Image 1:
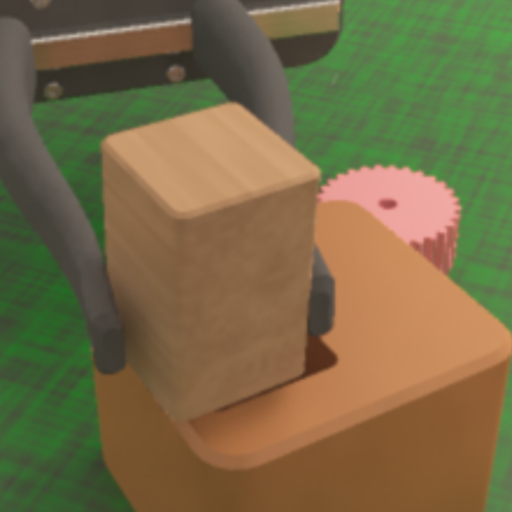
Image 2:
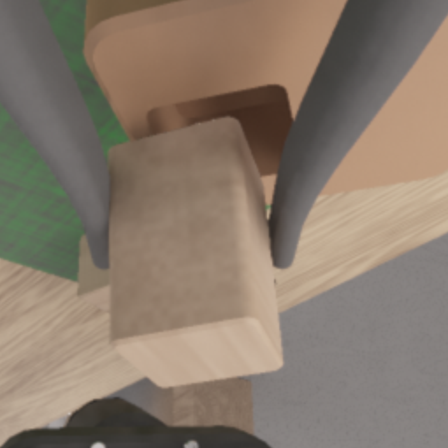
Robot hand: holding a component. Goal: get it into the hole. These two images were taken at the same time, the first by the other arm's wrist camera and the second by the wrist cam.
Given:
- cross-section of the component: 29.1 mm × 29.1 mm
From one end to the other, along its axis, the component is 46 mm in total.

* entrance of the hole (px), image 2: [227, 141]
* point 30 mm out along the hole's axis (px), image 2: [232, 260]
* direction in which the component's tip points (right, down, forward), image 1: [-0.03, 0.81, 0.59]
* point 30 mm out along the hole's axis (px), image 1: [240, 223]
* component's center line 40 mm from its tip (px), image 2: [199, 330]
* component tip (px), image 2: [189, 168]
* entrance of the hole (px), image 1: [241, 344]

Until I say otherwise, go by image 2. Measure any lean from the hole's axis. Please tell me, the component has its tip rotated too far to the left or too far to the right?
Too far to the left.

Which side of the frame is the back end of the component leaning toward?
Right

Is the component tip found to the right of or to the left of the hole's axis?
left

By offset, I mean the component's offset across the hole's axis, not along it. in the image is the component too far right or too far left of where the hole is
too far left
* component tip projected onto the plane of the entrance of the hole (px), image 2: [189, 156]
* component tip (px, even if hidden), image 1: [205, 356]
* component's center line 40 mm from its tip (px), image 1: [208, 184]

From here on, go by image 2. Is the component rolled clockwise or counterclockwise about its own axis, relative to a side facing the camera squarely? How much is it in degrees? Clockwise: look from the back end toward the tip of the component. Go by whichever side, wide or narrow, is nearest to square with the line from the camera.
counterclockwise, 16°

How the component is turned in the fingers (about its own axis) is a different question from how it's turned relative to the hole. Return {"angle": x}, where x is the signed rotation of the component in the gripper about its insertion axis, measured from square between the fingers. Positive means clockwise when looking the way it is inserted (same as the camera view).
{"angle": -18}

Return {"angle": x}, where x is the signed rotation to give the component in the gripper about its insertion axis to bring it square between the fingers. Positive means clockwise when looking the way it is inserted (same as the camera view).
{"angle": 18}

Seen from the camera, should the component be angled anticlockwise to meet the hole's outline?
No

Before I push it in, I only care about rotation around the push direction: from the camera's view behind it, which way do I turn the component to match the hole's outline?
Clockwise

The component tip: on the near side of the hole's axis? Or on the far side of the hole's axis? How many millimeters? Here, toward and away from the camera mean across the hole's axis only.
far side, 4.8 mm

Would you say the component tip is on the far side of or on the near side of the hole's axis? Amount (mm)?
far side, 4.8 mm
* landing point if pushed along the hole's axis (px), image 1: [206, 368]
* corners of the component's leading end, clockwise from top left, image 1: [111, 339], [229, 297], [302, 374], [178, 424]

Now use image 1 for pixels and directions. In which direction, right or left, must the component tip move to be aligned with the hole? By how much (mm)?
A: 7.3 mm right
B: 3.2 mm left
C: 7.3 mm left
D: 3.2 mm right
A

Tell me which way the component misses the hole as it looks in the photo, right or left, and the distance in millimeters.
Left, 7.3 millimeters

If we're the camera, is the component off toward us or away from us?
toward us

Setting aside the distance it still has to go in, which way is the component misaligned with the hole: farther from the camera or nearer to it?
Nearer
